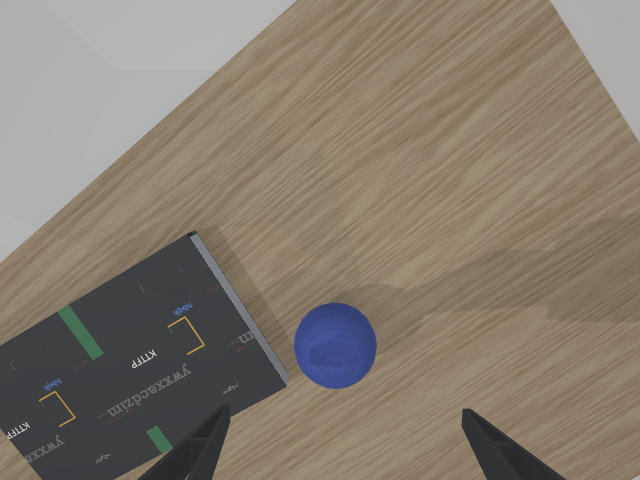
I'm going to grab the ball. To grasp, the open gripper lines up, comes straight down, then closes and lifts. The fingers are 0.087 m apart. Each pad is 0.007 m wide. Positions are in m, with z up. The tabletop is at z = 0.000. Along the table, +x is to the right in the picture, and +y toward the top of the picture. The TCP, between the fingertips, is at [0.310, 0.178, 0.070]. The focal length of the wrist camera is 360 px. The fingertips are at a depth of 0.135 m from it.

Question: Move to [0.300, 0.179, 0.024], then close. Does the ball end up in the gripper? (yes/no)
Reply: yes
